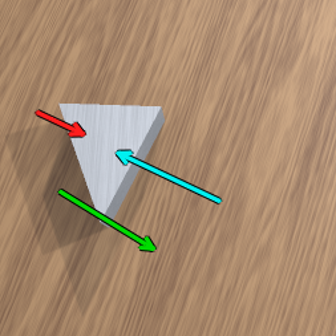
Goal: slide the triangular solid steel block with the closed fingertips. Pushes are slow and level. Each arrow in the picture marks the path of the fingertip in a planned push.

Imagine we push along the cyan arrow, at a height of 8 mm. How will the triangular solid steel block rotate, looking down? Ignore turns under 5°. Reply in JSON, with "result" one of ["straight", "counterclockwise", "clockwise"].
{"result": "straight"}
